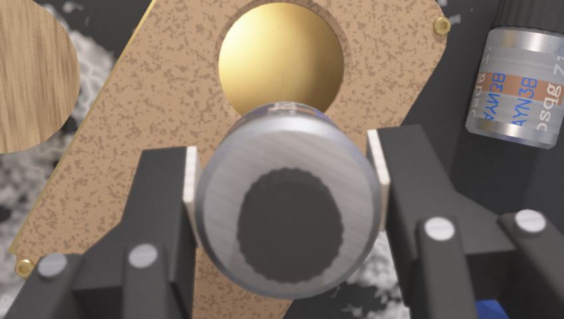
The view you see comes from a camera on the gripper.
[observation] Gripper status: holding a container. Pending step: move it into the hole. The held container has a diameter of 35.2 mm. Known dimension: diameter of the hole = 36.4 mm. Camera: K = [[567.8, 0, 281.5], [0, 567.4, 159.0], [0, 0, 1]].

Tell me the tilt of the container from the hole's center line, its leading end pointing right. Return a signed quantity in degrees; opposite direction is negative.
10
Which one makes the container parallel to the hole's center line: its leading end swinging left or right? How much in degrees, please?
Left, 10°
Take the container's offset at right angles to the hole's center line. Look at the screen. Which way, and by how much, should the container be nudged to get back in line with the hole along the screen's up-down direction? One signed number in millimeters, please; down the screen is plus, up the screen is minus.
-25.9 mm
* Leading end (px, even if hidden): [284, 167]
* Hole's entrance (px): [283, 67]
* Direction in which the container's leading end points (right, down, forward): [-0.01, -0.17, 0.99]
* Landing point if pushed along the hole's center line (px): [275, 158]
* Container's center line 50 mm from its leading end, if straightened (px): [336, 216]
